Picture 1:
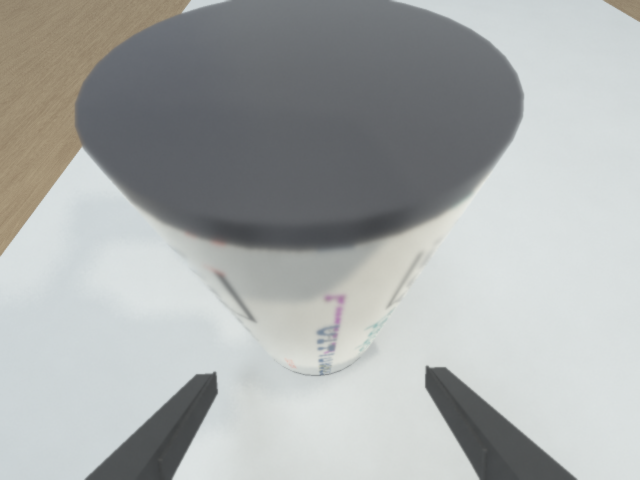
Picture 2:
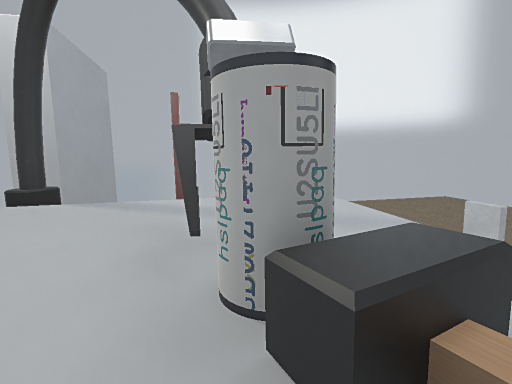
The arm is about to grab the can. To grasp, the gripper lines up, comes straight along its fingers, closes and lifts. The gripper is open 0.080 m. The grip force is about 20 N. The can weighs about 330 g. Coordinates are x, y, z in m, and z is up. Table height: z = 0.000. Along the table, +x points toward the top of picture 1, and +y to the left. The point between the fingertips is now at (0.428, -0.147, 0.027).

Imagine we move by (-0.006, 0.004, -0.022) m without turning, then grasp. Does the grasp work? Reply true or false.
false
